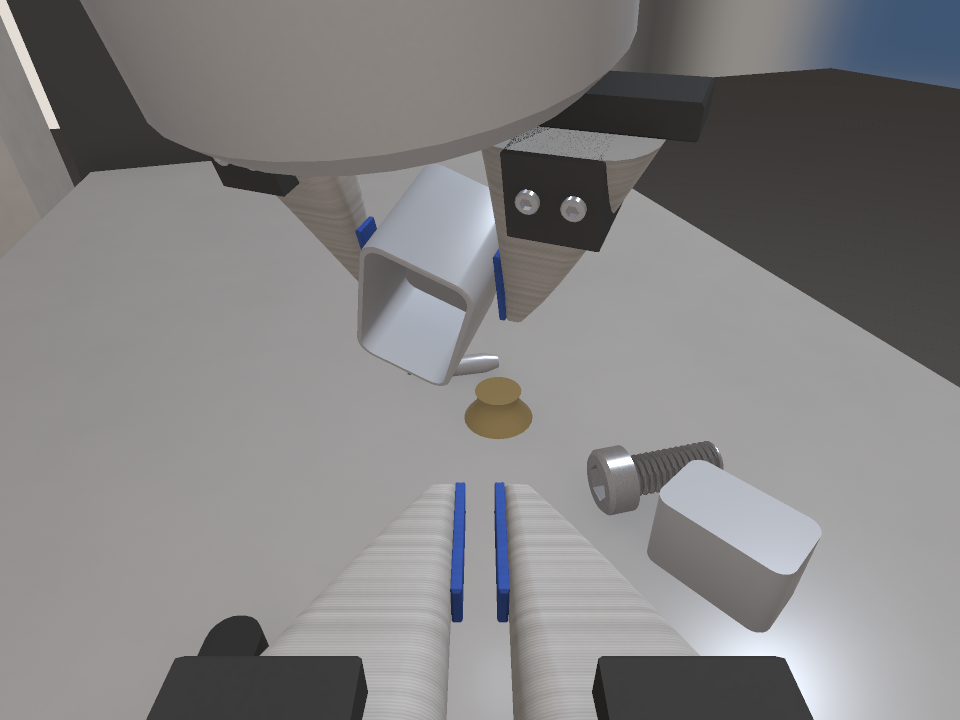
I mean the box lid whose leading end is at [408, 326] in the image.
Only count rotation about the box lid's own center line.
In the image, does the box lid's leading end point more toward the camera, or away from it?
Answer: toward

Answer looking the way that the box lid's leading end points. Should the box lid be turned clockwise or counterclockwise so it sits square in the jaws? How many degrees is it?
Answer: clockwise, 21°

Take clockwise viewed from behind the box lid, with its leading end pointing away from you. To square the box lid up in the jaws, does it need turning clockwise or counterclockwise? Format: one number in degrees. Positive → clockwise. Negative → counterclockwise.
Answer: +21

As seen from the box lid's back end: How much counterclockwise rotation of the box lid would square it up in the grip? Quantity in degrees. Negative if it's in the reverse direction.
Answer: -21
